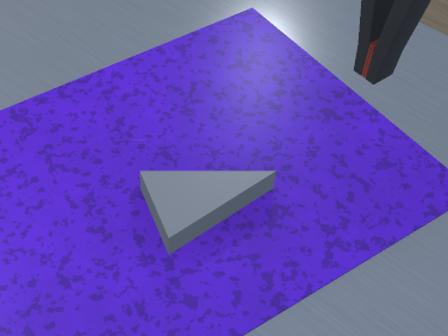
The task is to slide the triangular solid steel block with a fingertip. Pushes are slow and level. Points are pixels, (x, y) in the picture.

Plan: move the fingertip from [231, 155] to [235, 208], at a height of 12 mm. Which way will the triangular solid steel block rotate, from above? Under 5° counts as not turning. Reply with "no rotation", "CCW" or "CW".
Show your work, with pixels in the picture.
In the picture, it goes mostly down.
The center of mass is at [195, 201].
The push's line passes right of the center of mass.
Pushing down, right of the center of mass, turns it clockwise.
Answer: CW
